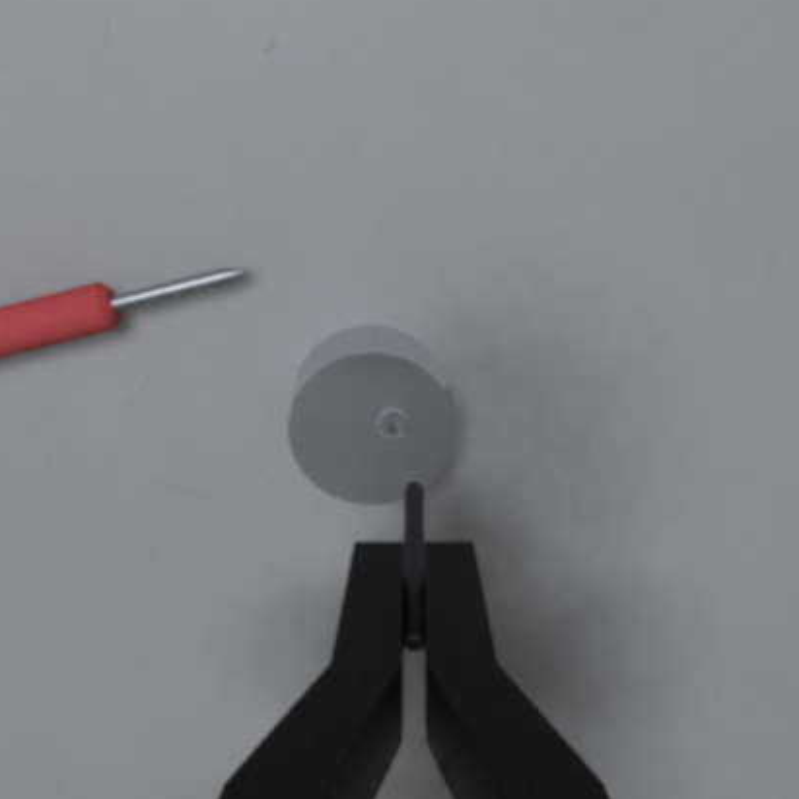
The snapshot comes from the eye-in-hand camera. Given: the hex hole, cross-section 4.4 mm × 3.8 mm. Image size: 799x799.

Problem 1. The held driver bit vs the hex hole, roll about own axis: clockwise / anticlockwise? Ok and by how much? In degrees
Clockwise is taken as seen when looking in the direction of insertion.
Can't tell exactly from this view: somewhere between 15° clockwise and 17° anticlockwise. A closer look or another angle would help.

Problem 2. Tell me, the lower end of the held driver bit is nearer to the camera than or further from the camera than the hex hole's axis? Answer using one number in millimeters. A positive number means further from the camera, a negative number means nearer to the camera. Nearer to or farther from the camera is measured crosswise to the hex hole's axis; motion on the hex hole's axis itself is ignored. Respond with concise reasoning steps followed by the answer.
Tip at (414, 488), hex hole at (392, 425)
Gap along the axis ≈ 39.2 mm
Pushed straight in, it lands at (404, 412)
Its miss has a component of 12.2 px nearer to the camera
Scale that way ≈ 3.49 px/mm
Offset = 12.2 / 3.49 = 3.5 mm
Answer: -3.5

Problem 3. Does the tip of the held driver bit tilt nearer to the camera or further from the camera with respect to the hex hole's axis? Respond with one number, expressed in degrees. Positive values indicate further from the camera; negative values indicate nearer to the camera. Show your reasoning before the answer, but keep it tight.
If it were straight, the held driver bit would be seen about 31° from end-on
It's seen about 35° from end-on
Its tail end leans 35 - 31 = 4° further from the camera, so its tip points nearer to the camera
Answer: -4
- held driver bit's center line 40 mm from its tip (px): (414, 614)
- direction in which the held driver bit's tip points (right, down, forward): [0.00, -0.63, 0.78]
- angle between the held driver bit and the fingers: 0°
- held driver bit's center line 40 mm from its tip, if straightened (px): (428, 601)
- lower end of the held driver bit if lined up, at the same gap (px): (400, 503)
